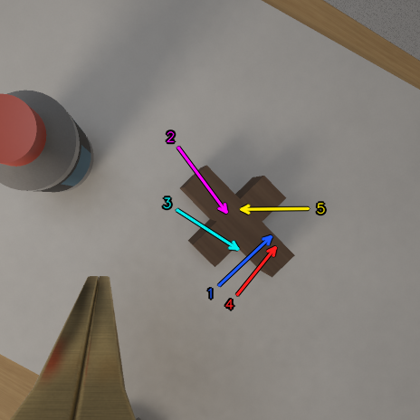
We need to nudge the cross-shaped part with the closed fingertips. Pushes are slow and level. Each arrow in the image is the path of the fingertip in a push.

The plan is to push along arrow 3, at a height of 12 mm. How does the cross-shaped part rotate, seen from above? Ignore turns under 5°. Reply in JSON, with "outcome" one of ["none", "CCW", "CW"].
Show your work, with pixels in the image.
The push goes from (177, 210) to (237, 248).
In the image, it goes mostly right.
The center of mass is at (234, 220).
The push's line passes below the center of mass.
Pushing right, below the center of mass, turns it counterclockwise.
Answer: {"outcome": "CCW"}
